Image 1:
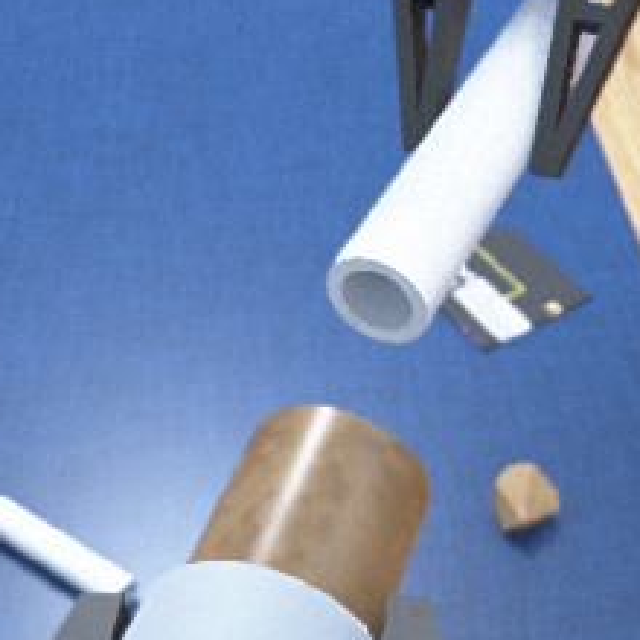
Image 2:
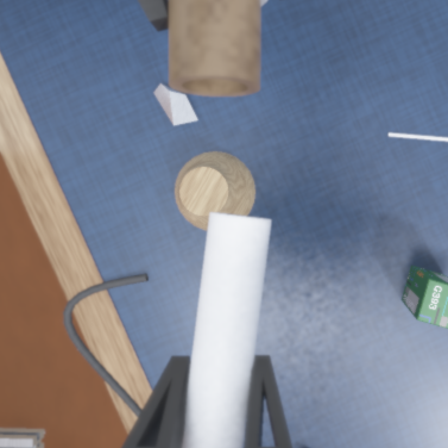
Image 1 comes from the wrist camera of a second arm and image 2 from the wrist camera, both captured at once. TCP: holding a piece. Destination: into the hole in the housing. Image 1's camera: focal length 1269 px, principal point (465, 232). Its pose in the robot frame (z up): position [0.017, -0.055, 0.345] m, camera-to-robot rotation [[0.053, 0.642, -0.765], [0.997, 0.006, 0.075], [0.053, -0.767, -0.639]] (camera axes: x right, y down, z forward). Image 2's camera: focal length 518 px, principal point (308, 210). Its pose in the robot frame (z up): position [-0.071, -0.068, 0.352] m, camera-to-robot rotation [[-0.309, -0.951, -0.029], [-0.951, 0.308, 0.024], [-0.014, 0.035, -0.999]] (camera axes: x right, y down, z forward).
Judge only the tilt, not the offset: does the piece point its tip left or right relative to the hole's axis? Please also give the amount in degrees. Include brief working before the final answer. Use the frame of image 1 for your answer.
Tip at (376, 300)
30 mm back along its center line: (492, 127)
If it were straight, that would be at (460, 120)
The difference has a component of 31.9 px right
At about 8.98 px/mm, that's 31.9 / 8.98 = 3.6 mm
Its tail end leans asin(3.6 / 30) = 7° that way, so its tip points left
Answer: 7° left

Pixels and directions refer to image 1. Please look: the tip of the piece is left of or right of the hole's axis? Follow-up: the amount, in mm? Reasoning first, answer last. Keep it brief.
Tip at (376, 300), hole at (339, 471)
Gap along the axis ≈ 21.8 mm
Pushed straight in, it lands at (294, 478)
Its miss has a component of 38.7 px left
Scale that way ≈ 12.34 px/mm
Offset = 38.7 / 12.34 = 3.1 mm
Answer: 3.1 mm left

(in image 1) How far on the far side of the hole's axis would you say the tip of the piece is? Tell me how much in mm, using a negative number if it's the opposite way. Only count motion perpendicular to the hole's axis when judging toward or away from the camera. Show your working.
Image 1: tip at (376, 300), hole at (339, 471)
Image 2: tip at (240, 216), hole at (215, 86)
Let g be the gap along the axis, d the offset away from image 1's camera, and s the offset to the right in image 1
s ≈ -3.1 mm
In image 1 it looks 15.9 mm out along the axis: 0.82 g - 0.57 d - 0.01 s = 15.9
In image 2 it looks 21.6 mm out along the axis: 0.97 g + 0.2 d + 0.1 s = 21.6
Solving: g = 21.8 mm, d = 3.6 mm
Answer: 3.6

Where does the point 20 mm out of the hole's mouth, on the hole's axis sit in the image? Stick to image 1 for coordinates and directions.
(412, 304)

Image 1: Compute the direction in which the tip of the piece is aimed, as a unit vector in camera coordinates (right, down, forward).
[-0.38, 0.60, -0.70]

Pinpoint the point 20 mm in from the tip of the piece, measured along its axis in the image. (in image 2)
(226, 330)

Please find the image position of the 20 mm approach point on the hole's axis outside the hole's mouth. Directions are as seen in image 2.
(215, 205)

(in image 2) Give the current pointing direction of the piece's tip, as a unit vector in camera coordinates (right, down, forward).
[0.13, -0.99, 0.00]

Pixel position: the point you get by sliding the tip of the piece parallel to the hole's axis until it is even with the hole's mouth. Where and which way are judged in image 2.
(241, 90)

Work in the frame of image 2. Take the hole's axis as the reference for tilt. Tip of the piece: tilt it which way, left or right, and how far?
7° to the left

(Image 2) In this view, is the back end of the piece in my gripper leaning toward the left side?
Yes
